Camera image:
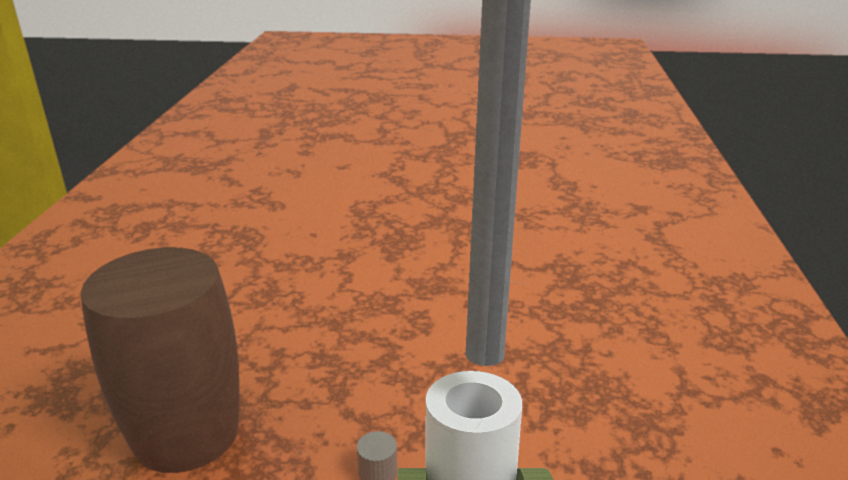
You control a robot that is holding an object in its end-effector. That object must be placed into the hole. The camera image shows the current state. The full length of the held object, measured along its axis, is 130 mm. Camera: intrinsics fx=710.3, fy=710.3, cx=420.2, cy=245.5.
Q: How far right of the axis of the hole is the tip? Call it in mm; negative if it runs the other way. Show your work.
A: Tip at (484, 354), hole at (473, 399)
Gap along the axis ≈ 5.5 mm
Pushed straight in, it lands at (483, 392)
Its miss has a component of 8.8 px right
Scale that way ≈ 8.39 px/mm
Offset = 8.8 / 8.39 = 1.0 mm
So: 1.0
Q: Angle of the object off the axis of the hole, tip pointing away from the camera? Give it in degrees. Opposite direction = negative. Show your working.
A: If it were straight, the object would be seen about 55° from end-on
It's seen about 57° from end-on
Its rear end leans 57 - 55 = 2° farther from the camera, so its tip points closer to the camera
So: -2
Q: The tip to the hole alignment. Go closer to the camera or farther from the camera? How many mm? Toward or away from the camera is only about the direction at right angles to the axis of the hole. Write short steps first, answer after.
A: Tip at (484, 354), hole at (473, 399)
Gap along the axis ≈ 5.5 mm
Pushed straight in, it lands at (483, 392)
Its miss has a component of 8.0 px farther from the camera
Scale that way ≈ 5.26 px/mm
Offset = 8.0 / 5.26 = 1.5 mm
So: 1.5 mm closer
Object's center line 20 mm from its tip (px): (494, 194)
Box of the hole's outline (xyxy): [445, 382, 502, 418]
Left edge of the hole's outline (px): (445, 398)
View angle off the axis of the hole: 52°
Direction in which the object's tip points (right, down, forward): [-0.01, 0.91, 0.42]
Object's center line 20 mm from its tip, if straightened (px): (492, 196)
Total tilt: 1°
